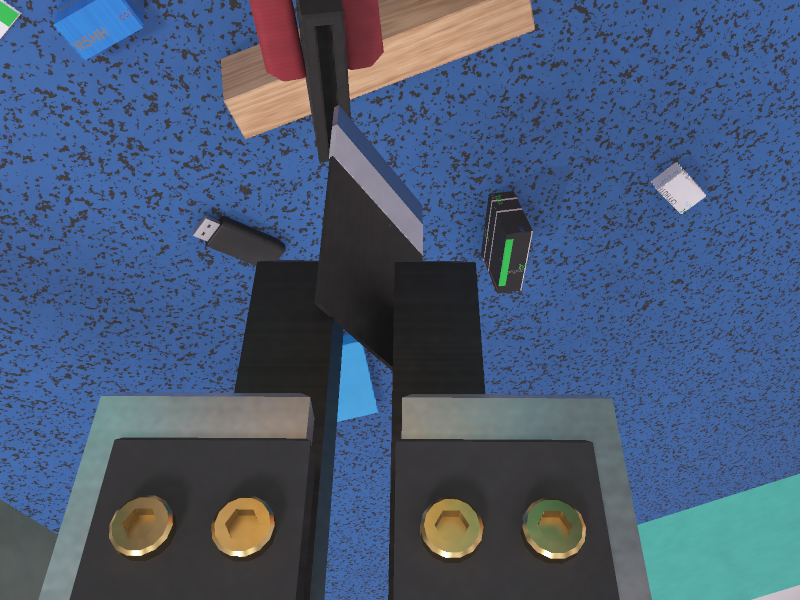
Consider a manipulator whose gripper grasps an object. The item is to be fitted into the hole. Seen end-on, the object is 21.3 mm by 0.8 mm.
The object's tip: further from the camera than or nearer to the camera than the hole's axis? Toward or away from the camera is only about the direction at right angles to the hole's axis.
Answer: further
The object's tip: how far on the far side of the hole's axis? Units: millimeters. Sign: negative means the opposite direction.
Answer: 3
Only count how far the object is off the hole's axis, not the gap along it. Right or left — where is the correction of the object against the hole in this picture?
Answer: Left
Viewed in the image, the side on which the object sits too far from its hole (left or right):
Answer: Right
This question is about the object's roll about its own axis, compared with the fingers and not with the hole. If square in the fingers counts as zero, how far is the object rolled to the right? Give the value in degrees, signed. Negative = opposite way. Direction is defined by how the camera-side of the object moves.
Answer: -32
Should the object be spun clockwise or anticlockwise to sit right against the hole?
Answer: clockwise
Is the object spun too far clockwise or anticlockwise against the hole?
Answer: anticlockwise
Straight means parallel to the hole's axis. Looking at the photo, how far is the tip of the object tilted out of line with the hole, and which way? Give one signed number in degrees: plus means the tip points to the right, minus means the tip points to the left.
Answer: 10°
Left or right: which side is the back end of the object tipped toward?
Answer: Left
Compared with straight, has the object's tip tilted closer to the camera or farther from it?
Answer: Farther from the camera.
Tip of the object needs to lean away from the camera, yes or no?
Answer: No
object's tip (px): x=381, y=159
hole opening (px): x=330, y=95
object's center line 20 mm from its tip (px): x=377, y=266
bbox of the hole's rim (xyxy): [316, 25, 342, 154]
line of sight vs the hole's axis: 38°
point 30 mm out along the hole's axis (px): x=360, y=248
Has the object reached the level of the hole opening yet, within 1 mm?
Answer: no
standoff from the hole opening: 12 mm
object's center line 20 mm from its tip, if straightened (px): x=407, y=268
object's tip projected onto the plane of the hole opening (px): x=368, y=104
